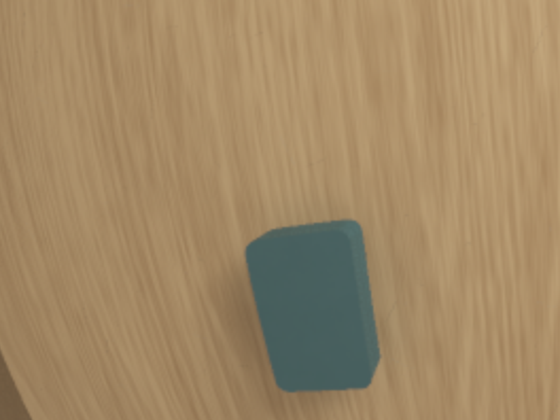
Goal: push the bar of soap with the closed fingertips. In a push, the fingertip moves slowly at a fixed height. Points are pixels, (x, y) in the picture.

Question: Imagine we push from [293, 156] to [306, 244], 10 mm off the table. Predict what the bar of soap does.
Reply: It slides along with almost no turn.
